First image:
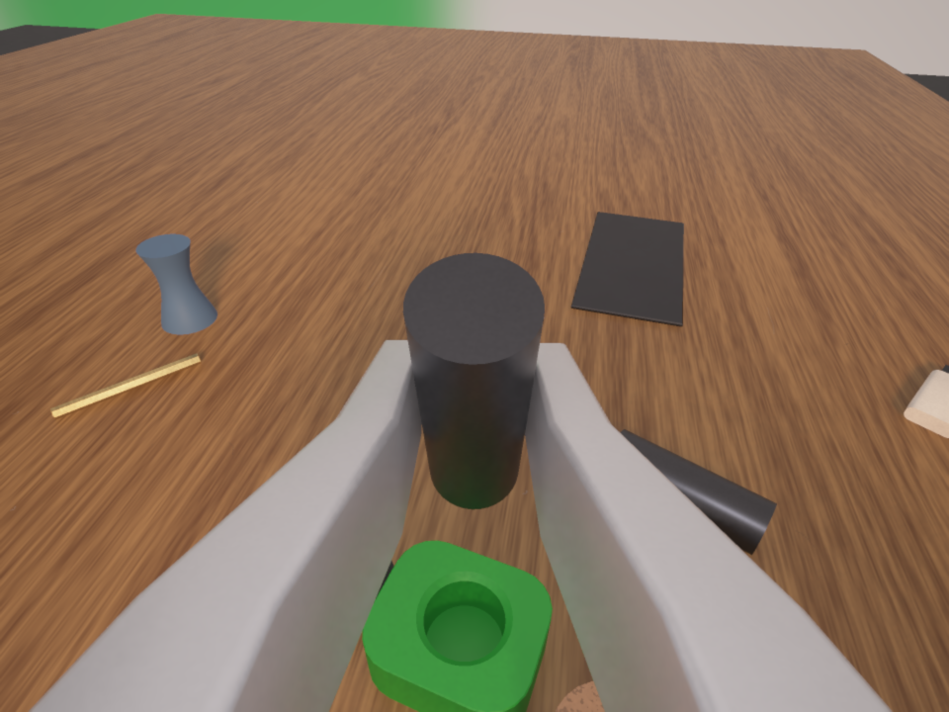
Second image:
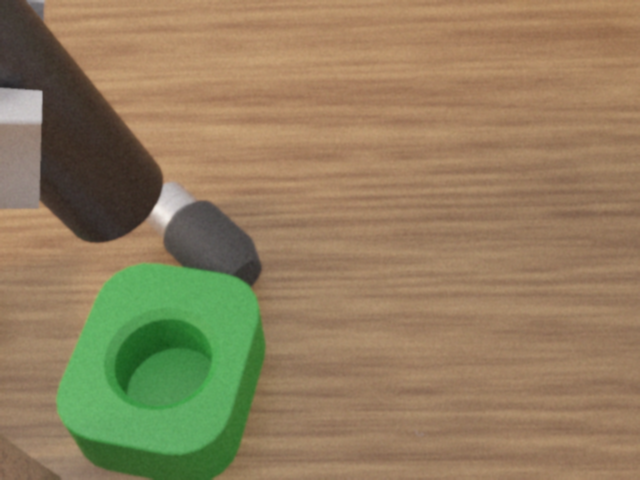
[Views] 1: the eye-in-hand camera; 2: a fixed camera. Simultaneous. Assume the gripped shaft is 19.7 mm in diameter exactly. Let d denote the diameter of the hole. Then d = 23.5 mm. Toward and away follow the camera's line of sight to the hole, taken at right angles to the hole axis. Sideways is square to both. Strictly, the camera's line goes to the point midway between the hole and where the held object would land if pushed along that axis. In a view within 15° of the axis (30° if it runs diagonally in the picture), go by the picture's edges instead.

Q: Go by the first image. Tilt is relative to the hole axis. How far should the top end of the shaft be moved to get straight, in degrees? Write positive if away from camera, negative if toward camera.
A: +18°
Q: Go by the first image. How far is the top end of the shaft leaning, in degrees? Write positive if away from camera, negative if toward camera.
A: -18°
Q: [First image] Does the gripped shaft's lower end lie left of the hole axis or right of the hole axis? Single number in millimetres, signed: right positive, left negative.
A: +1.8
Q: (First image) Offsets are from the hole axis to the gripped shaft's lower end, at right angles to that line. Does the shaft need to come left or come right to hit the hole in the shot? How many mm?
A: Left, 1.8 mm
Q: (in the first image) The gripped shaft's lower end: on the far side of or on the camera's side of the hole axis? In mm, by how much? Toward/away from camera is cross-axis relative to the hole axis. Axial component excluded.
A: Far side, 2.6 mm
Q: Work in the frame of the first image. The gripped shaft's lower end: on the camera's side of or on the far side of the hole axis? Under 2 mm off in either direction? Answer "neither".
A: Far side
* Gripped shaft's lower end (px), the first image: [474, 465]
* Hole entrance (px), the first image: [464, 615]
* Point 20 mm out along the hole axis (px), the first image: [464, 577]
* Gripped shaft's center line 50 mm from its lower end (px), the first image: [473, 333]
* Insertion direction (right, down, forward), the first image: [-0.01, 0.78, 0.63]
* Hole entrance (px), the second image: [161, 356]
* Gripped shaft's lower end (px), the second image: [114, 196]
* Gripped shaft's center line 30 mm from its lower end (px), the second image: [14, 87]
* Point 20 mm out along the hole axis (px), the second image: [145, 312]
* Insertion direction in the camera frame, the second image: [0.05, 0.59, 0.81]
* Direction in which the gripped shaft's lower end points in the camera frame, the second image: [0.34, 0.52, 0.78]
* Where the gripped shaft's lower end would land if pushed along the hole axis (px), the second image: [173, 361]
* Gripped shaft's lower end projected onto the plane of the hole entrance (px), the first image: [471, 606]
